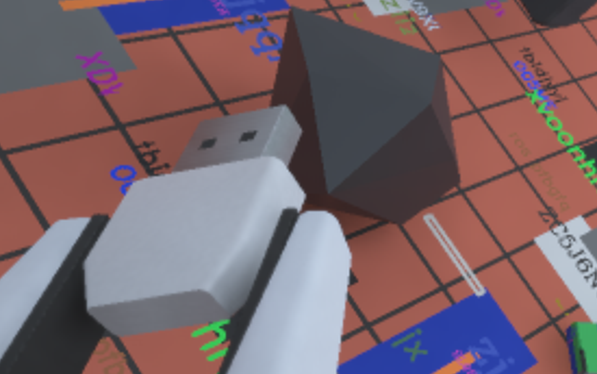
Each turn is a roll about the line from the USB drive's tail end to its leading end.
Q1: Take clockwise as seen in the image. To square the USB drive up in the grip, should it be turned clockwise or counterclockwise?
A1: Clockwise

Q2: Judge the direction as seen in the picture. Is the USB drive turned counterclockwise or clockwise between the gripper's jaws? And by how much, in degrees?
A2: Counterclockwise, 11°

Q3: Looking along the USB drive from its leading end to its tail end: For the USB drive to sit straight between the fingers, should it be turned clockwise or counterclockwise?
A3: Counterclockwise

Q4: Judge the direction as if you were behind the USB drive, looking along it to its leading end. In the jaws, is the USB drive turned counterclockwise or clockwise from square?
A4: Counterclockwise

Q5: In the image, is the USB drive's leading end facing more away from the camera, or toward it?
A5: Away
